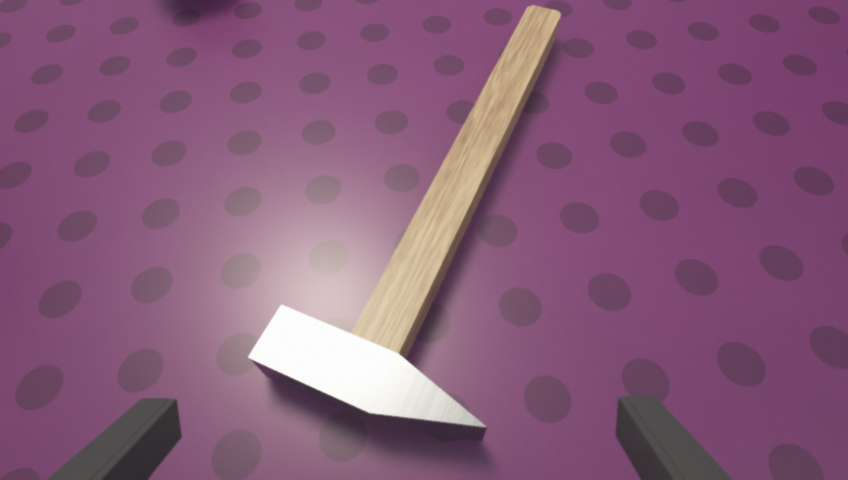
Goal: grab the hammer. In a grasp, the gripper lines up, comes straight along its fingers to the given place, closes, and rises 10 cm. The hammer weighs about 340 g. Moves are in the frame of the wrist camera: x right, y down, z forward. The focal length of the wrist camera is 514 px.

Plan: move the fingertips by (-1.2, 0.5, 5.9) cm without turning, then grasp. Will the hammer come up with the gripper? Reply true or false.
false
